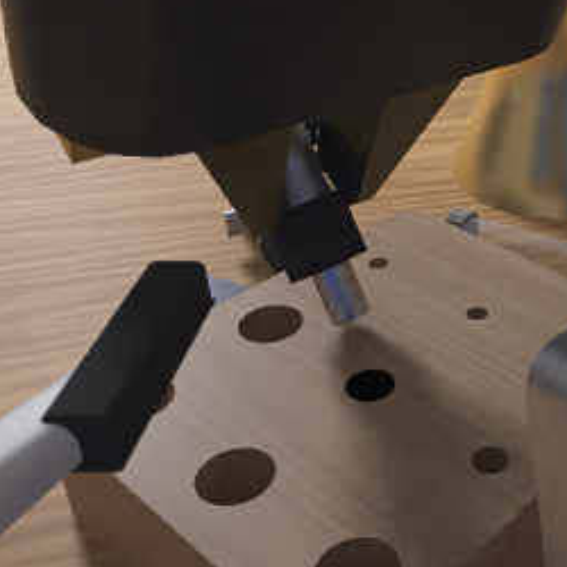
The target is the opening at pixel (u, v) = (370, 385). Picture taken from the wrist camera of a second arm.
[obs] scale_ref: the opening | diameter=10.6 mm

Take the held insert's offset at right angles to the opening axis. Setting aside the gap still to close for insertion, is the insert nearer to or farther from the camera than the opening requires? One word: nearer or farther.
farther
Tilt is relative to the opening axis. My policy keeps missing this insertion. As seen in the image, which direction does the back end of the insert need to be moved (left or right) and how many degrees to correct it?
Right, 18 degrees
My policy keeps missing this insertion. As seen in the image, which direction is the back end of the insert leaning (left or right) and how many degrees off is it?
Left, 18 degrees
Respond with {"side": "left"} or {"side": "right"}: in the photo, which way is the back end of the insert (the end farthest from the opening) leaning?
{"side": "left"}
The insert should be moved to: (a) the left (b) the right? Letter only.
b
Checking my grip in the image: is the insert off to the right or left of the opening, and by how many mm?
Left, 3 mm
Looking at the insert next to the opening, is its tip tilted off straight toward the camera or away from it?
Its tip is tilted off toward the camera.
